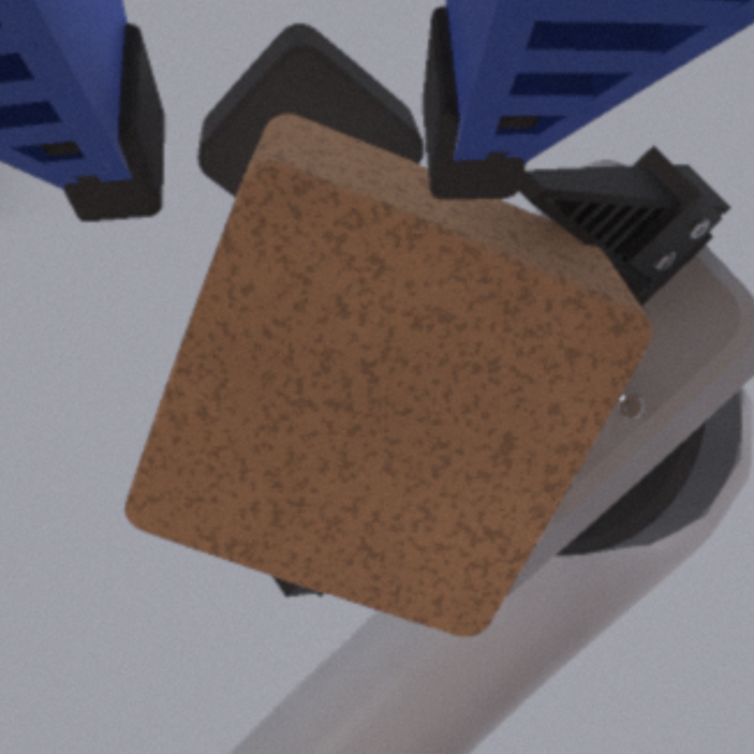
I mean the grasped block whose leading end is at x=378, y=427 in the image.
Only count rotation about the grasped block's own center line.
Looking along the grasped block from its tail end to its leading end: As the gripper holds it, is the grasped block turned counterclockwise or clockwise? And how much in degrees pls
19° clockwise
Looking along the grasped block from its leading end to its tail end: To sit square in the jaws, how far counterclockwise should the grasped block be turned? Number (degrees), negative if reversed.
-19
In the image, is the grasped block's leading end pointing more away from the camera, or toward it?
Toward
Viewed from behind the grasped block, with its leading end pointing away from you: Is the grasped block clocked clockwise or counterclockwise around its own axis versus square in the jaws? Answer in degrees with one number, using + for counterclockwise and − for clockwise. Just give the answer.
-19
